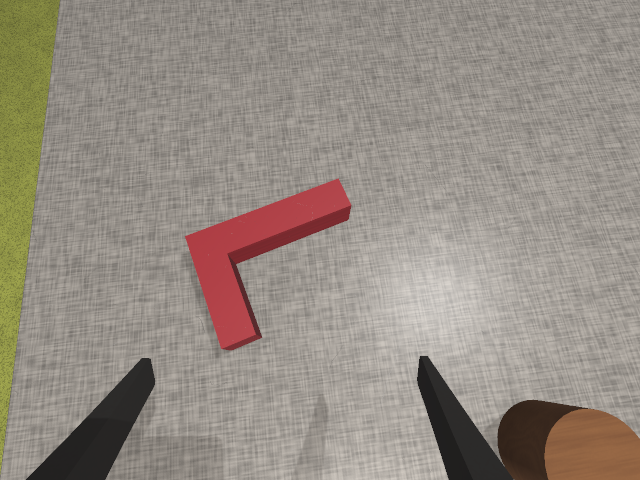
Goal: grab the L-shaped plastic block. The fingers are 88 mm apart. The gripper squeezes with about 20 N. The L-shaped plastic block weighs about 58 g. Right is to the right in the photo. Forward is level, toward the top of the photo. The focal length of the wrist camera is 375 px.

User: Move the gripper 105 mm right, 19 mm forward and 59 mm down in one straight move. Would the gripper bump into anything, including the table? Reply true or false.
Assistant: false
